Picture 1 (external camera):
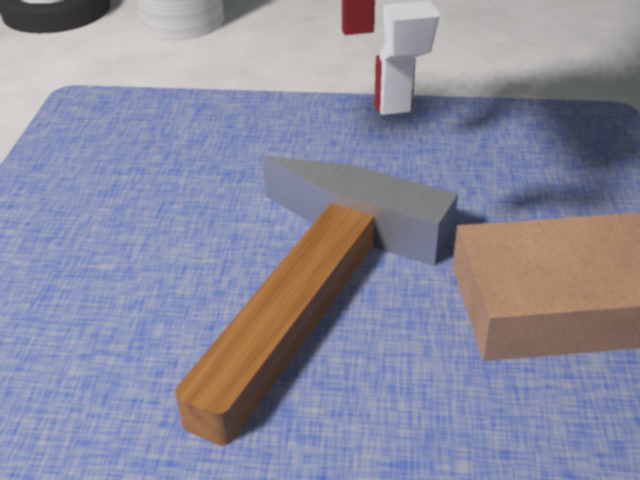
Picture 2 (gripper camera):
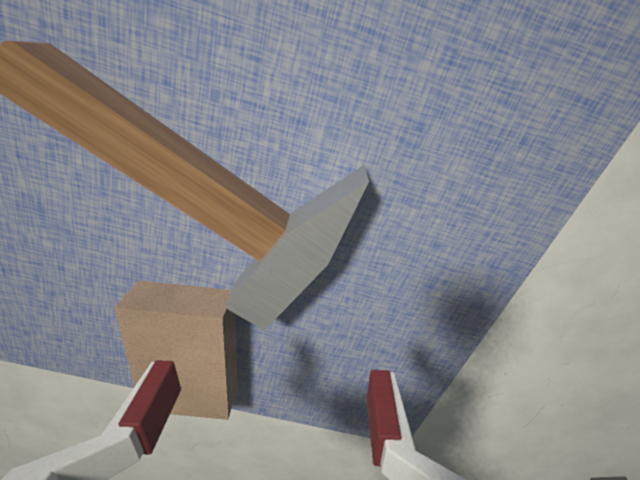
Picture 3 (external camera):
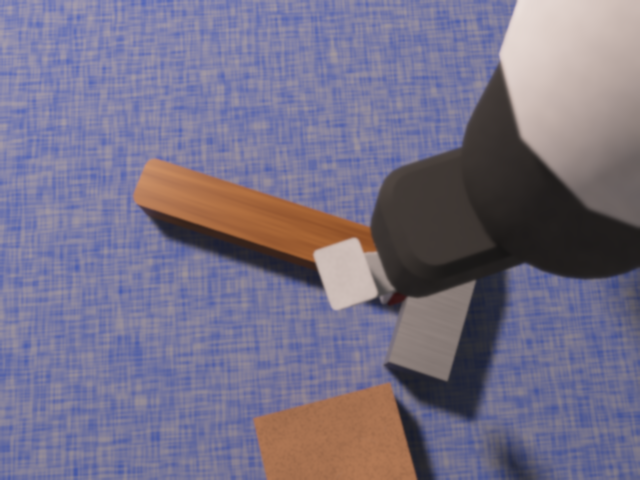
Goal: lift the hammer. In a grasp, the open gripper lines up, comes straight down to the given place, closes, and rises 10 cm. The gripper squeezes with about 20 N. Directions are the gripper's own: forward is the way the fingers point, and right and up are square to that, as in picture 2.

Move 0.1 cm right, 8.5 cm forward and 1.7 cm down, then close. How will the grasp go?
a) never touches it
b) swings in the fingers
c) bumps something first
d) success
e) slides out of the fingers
c

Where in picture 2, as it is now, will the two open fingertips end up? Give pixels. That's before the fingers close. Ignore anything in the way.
(241, 280) and (355, 284)

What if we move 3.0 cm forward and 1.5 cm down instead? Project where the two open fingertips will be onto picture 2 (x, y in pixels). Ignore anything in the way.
(210, 345) and (359, 351)

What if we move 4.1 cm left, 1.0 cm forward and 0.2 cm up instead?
(86, 346) and (262, 354)

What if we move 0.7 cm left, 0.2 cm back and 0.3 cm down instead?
(160, 384) and (349, 393)

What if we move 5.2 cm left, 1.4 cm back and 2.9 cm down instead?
(44, 450) and (227, 459)
